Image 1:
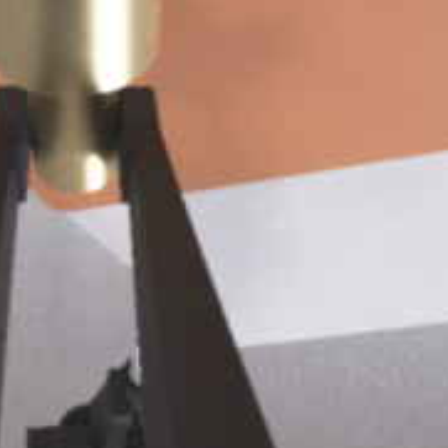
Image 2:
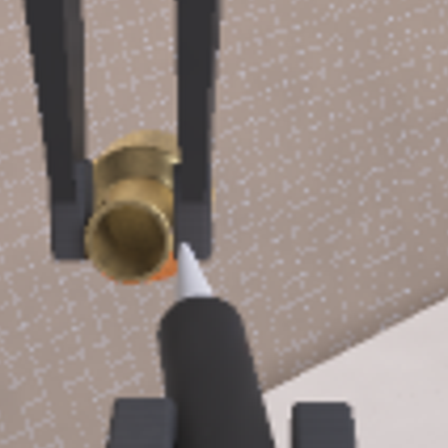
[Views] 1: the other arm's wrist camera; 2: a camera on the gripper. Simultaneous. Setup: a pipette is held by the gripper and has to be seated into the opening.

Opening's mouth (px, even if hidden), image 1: (75, 163)
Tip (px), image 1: (136, 343)
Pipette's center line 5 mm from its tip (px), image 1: (137, 349)
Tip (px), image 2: (183, 247)
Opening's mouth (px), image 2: (129, 242)
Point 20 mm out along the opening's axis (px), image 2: (119, 262)
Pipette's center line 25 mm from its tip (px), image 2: (198, 322)
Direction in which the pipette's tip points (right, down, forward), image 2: [-0.14, -0.58, 0.80]
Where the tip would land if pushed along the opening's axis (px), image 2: (198, 192)
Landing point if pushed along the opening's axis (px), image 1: (146, 197)
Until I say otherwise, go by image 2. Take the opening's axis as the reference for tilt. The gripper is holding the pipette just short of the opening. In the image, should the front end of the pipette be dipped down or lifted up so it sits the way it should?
down
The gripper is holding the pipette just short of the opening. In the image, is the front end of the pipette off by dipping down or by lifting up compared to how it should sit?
up
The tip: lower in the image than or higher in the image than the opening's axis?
Higher
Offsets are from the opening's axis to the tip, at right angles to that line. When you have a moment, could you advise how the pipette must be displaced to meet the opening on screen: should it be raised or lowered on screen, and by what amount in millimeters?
Lowered, 10.2 mm
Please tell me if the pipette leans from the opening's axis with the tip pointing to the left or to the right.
Left
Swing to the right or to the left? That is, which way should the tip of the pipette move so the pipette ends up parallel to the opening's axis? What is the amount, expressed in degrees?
7 degrees right
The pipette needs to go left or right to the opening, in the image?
Left
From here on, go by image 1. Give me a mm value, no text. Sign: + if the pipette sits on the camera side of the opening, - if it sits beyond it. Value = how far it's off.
9.5
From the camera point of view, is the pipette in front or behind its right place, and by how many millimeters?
In front, 9.5 mm
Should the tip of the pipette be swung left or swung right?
It should be swung right.
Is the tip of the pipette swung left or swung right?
It's swung left.
